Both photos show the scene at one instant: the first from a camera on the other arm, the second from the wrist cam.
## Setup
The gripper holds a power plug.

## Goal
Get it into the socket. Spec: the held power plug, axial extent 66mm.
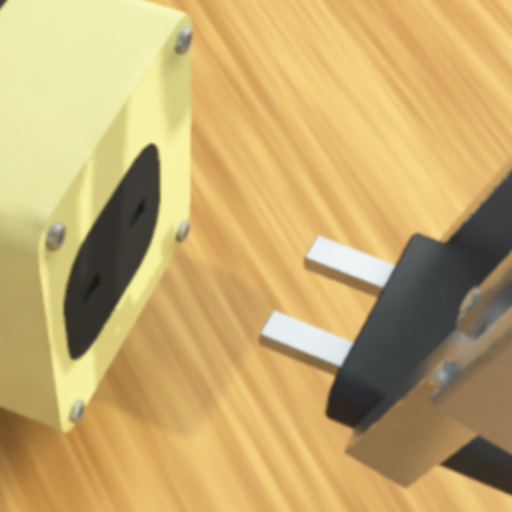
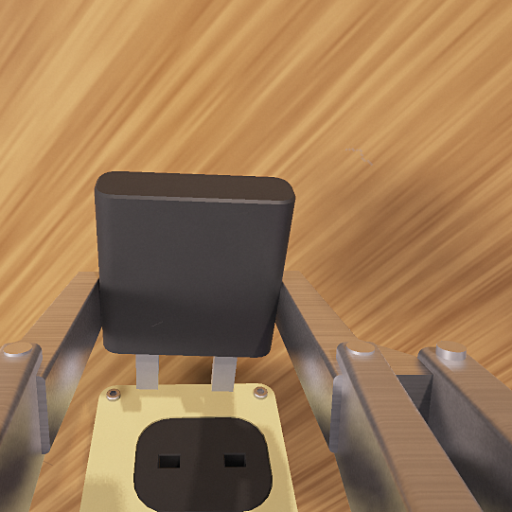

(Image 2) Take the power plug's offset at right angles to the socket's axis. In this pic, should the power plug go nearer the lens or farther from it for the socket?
Farther
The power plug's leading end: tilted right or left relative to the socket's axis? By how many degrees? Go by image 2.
2° left
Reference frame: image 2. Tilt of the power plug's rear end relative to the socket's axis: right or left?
Right
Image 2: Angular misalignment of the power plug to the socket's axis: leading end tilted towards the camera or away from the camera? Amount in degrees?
0°
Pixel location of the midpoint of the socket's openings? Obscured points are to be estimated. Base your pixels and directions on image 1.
(115, 253)
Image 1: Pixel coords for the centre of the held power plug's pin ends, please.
(287, 288)
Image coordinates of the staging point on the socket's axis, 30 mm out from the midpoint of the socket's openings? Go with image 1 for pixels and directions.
(247, 301)
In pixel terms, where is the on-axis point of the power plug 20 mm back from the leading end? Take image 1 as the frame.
(377, 324)
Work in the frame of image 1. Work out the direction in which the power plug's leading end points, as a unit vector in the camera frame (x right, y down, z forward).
[-0.89, -0.39, 0.23]
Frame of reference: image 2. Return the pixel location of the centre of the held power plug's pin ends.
(184, 386)
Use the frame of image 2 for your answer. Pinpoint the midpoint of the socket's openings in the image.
(202, 460)
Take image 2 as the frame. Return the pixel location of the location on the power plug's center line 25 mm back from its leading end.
(188, 321)
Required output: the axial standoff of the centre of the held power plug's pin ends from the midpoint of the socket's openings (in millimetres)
36.5
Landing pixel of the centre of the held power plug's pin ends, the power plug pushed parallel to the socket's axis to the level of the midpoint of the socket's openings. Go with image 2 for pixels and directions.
(185, 463)
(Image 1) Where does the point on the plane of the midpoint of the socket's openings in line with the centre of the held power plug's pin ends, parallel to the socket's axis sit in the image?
(126, 231)
